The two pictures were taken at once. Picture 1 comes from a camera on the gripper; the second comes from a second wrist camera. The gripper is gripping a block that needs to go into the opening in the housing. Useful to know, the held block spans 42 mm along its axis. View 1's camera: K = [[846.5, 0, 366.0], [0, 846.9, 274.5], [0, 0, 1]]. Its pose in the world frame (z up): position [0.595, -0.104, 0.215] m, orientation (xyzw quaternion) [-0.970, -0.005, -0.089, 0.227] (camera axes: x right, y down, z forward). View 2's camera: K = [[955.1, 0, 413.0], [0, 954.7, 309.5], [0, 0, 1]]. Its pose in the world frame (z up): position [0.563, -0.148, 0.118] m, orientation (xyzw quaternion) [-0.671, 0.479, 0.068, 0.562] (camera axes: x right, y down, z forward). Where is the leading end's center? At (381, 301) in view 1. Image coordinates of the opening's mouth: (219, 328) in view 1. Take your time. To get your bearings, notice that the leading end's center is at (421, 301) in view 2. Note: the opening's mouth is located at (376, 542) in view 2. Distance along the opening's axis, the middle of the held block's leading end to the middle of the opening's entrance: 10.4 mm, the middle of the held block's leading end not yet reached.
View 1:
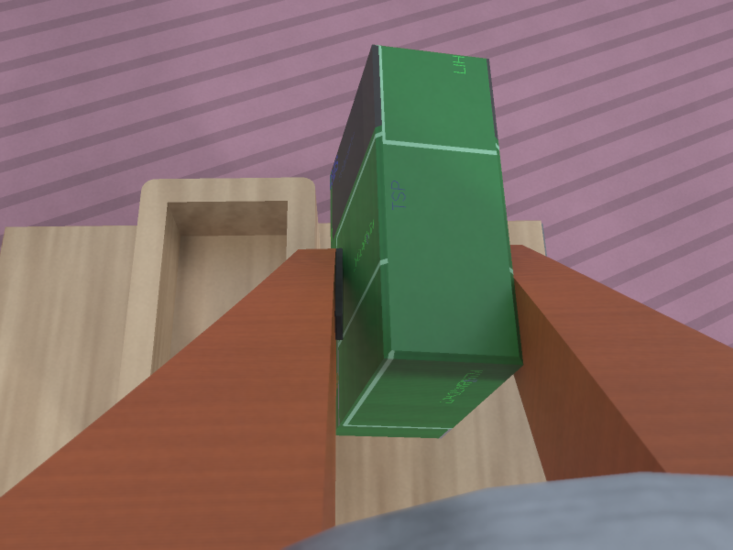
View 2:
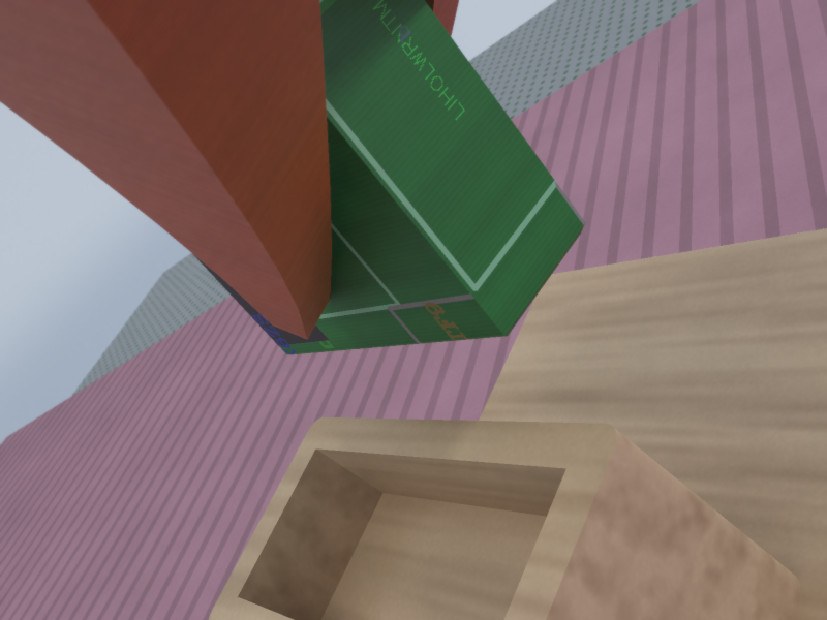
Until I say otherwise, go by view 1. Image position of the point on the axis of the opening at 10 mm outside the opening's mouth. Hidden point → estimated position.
(212, 308)
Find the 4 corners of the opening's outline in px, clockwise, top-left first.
(167, 202), (287, 200), (280, 475), (140, 477)
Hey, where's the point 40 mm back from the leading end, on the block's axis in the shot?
(440, 196)
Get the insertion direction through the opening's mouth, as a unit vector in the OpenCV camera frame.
[-0.01, 0.44, 0.90]
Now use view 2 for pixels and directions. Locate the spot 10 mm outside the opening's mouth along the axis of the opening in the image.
(321, 507)
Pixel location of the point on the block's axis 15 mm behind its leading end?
(355, 223)
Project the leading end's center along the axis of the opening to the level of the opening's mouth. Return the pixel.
(470, 340)
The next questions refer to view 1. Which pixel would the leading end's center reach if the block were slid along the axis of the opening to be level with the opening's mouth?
(380, 322)
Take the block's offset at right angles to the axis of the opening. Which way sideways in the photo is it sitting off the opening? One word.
right
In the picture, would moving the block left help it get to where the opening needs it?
Yes
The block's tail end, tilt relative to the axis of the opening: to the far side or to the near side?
near side
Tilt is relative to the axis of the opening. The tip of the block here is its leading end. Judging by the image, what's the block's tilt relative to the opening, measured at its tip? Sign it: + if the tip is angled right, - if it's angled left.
-11°
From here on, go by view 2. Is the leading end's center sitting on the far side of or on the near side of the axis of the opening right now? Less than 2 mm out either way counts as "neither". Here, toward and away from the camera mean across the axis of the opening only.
far side
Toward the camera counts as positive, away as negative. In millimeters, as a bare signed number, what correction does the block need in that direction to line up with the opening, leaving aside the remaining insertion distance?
10.8
